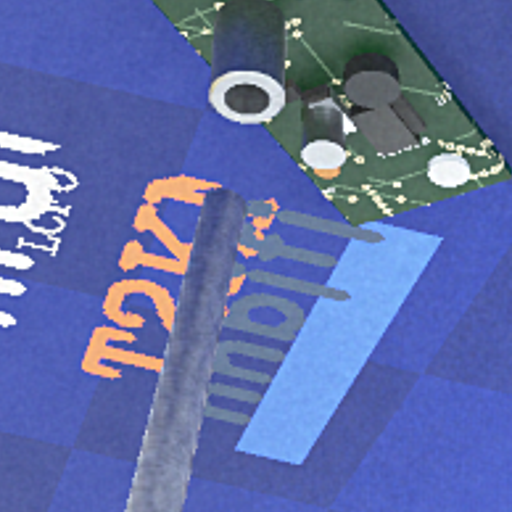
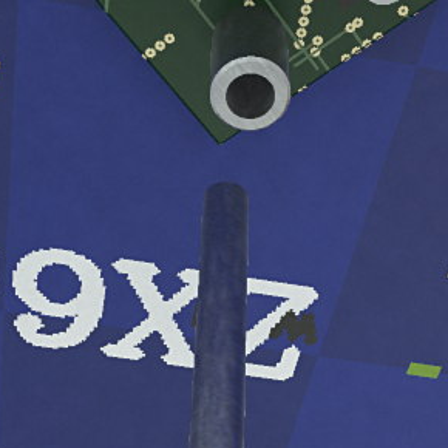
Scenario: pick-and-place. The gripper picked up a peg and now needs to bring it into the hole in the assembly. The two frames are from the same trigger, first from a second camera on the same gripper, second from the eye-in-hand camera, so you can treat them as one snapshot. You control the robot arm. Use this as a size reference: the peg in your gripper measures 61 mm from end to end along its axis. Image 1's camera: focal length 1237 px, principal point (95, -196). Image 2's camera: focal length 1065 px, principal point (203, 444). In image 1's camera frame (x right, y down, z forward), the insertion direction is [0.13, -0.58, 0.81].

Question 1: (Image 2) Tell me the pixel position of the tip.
(225, 199)
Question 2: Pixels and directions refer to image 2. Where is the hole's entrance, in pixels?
(250, 96)
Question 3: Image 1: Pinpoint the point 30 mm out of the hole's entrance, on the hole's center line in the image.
(238, 317)
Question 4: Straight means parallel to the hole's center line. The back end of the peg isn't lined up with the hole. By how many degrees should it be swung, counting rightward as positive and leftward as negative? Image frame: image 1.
+8°
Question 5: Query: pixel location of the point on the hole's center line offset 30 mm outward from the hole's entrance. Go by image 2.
(253, 251)
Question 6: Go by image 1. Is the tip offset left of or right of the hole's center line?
left
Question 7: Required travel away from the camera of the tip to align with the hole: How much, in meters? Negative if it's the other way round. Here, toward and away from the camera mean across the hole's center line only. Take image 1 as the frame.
0.003
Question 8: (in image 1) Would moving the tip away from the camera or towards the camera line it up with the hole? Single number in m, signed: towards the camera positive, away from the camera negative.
-0.003
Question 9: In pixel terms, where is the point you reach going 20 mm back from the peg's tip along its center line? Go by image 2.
(220, 341)
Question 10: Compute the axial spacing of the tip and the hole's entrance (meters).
0.018
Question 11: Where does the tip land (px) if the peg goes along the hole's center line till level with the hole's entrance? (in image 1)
(231, 82)
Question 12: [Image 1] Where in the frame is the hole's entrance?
(246, 99)
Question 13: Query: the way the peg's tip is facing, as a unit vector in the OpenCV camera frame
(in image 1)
[0.27, -0.54, 0.80]
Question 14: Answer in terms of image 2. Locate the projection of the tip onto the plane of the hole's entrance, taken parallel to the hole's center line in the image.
(226, 113)
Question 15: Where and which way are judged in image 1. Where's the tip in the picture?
(225, 203)
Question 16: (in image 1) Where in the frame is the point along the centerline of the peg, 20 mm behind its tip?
(188, 363)
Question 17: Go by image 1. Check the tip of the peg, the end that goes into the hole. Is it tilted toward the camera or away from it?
Away from it
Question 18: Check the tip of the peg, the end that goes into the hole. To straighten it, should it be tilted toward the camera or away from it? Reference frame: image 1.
Toward the camera
